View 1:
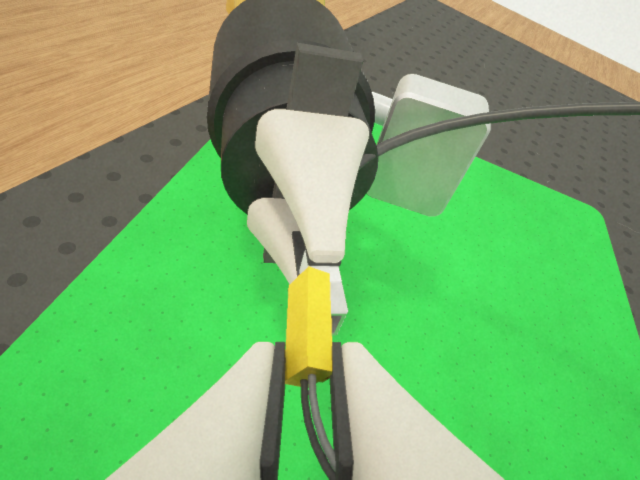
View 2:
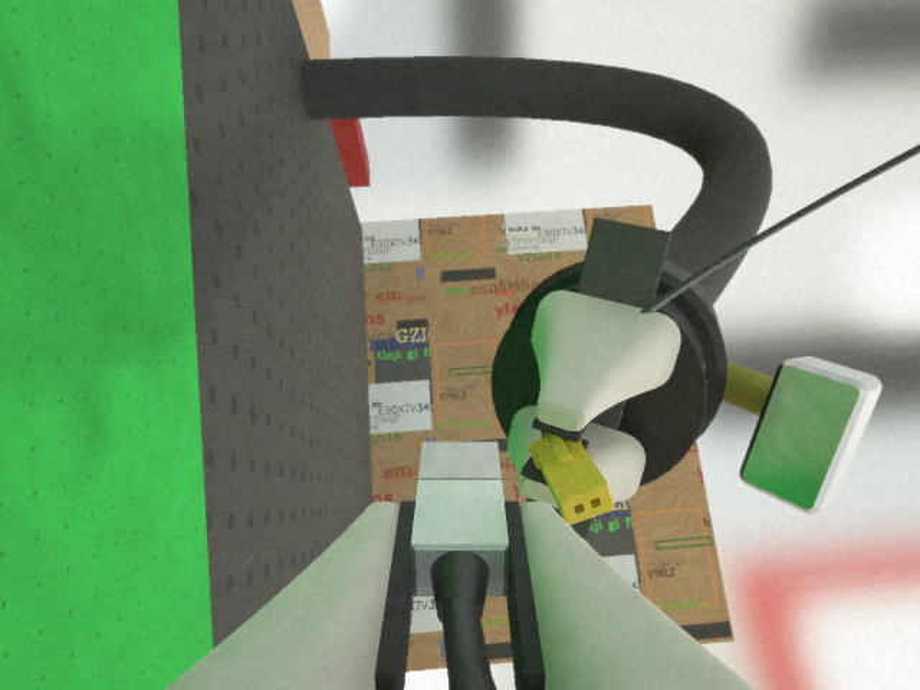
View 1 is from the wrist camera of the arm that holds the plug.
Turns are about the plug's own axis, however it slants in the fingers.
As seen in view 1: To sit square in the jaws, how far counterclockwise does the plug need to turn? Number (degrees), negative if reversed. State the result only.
29
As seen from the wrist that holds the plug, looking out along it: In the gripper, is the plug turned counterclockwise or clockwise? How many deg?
clockwise, 29°
